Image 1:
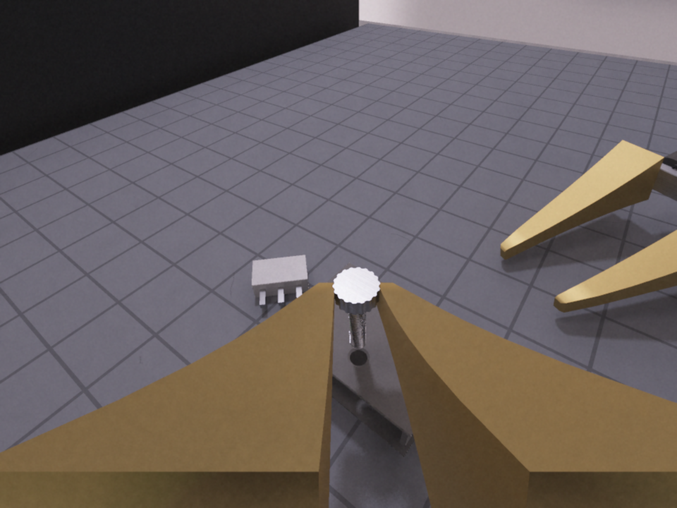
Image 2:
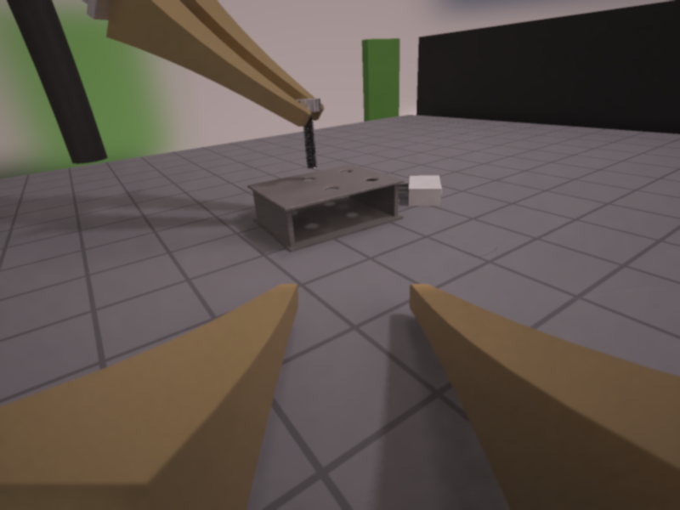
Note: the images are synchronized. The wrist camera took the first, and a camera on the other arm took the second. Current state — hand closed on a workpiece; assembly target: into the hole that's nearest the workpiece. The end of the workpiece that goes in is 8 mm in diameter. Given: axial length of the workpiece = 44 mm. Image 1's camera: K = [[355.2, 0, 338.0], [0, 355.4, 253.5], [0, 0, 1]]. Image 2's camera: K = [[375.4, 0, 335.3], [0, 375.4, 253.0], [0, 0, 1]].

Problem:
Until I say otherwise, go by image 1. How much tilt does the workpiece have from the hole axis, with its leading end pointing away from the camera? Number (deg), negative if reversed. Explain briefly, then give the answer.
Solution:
Leading end at [358, 342]
30 mm back along its center line: [357, 305]
If it were straight, that would be at [359, 305]
The difference has a component of 1.0 px toward the camera
At about 1.83 px/mm, that's 1.0 / 1.83 = 0.5 mm
Its rear end leans asin(0.5 / 30) = 1° that way, so its leading end points away from the camera
Final answer: 1
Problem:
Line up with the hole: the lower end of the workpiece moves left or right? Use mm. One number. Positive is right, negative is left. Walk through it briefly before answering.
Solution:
Leading end at [358, 342], hole at [358, 356]
Gap along the axis ≈ 7.8 mm
Pushed straight in, it lands at [357, 350]
Its miss has a component of 1.0 px left
Scale that way ≈ 1.98 px/mm
Offset = 1.0 / 1.98 = 0.5 mm
Final answer: 0.5
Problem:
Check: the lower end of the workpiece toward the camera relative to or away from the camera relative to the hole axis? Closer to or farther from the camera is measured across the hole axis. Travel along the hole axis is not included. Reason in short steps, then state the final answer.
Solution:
Image 1: leading end at [358, 342], hole at [358, 356]
Image 2: leading end at [312, 167], hole at [308, 178]
Let g be the gap along the axis, d the offset away from image 1's camera, and s the offset to the right in image 1
s ≈ -0.5 mm
In image 1 it looks 6.8 mm out along the axis: 0.5 g + 0.87 d = 6.8
In image 2 it looks 7.2 mm out along the axis: 0.97 g - 0.12 d - 0.22 s = 7.2
Solving: g = 7.7 mm, d = 3.4 mm
Final answer: Away
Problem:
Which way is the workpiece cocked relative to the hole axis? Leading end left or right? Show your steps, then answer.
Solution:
Leading end at [358, 342]
30 mm back along its center line: [357, 305]
If it were straight, that would be at [359, 305]
The difference has a component of 2.1 px left
At about 2.3 px/mm, that's 2.1 / 2.3 = 0.9 mm
Its rear end leans asin(0.9 / 30) = 2° that way, so its leading end points right
Final answer: Right
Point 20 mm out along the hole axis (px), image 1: [359, 334]
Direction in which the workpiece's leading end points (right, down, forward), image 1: [0.05, 0.71, 0.70]
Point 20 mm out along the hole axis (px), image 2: [305, 150]
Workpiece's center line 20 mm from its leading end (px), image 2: [309, 138]
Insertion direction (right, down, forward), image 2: [0.06, 0.90, 0.44]
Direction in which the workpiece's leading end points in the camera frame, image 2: [0.07, 0.91, 0.41]
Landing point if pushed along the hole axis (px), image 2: [313, 178]
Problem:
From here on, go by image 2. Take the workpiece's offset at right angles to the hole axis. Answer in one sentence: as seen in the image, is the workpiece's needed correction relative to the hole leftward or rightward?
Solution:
Its needed correction is leftward.
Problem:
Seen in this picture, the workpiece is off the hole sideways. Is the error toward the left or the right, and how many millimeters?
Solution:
Toward the right, 3.2 mm
